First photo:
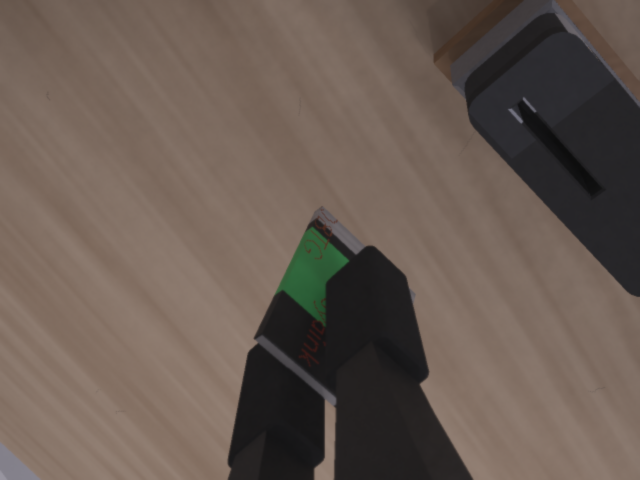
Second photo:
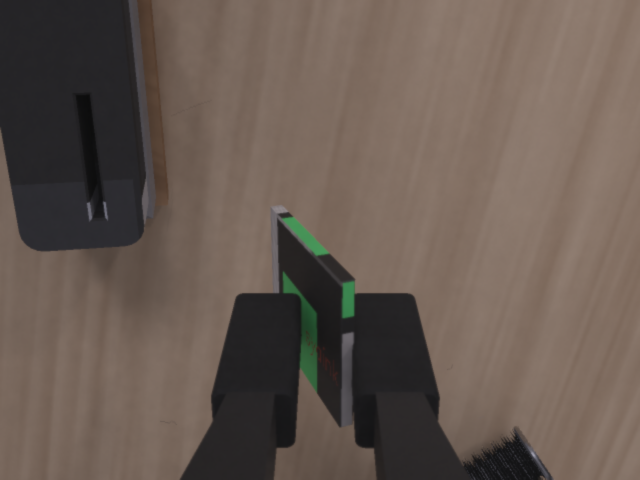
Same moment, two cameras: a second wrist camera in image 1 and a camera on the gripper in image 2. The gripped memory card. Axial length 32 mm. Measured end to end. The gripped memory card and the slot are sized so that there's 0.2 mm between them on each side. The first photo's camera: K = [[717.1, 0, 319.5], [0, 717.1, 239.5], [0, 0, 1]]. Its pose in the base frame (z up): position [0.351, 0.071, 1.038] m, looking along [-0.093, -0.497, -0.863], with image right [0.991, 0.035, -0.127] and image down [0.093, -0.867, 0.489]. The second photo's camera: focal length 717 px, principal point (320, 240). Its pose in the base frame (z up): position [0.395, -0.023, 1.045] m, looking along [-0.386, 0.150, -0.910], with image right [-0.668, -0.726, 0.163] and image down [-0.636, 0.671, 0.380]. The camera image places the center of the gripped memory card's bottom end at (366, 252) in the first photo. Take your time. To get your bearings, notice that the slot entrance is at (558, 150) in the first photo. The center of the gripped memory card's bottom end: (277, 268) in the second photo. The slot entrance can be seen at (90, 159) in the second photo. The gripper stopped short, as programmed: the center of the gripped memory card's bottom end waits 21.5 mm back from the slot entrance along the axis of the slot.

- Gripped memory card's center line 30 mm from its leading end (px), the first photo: (321, 377)
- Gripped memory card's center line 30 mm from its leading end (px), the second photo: (342, 350)
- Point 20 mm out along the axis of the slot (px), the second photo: (75, 192)
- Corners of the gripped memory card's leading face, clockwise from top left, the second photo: (269, 206), (281, 204), (284, 325), (273, 327)
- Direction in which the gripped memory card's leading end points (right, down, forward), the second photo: [-0.36, -0.36, 0.86]
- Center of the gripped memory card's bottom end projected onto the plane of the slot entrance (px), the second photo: (266, 225)
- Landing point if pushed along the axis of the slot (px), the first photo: (374, 199)
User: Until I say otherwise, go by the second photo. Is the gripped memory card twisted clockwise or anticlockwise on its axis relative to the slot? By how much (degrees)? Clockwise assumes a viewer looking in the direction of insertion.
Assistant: 0°
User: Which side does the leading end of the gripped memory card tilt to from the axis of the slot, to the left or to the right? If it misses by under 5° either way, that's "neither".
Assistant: Left
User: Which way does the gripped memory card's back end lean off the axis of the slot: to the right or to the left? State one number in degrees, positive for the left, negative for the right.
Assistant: -12
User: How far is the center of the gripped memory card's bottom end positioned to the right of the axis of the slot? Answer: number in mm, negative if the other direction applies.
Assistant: 35
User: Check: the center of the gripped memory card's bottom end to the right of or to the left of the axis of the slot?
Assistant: Right
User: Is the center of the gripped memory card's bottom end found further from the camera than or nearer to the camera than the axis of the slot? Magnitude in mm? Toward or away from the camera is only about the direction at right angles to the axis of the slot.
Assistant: Further, 12 mm
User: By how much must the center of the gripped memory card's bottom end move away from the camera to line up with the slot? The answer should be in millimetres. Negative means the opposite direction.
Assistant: -12
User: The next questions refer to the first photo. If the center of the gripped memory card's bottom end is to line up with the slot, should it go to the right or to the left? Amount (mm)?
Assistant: Right, 36 mm
